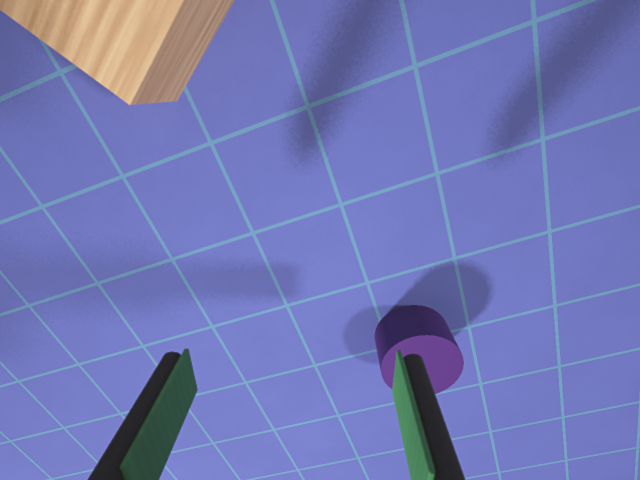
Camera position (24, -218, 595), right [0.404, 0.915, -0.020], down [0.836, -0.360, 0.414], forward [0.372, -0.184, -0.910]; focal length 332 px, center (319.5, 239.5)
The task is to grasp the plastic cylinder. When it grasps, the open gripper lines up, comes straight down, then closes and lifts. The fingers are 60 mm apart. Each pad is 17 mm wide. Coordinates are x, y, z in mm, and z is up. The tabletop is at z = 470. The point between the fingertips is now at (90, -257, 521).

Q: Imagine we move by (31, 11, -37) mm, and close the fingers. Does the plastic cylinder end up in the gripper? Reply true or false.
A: false

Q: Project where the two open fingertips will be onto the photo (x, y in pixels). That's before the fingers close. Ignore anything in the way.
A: (285, 345) and (425, 347)

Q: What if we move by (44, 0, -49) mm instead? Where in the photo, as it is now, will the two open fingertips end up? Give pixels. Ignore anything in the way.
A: (280, 354) and (404, 355)

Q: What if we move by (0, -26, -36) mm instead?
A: (171, 321) and (316, 322)

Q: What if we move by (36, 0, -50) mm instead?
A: (273, 340) and (399, 341)
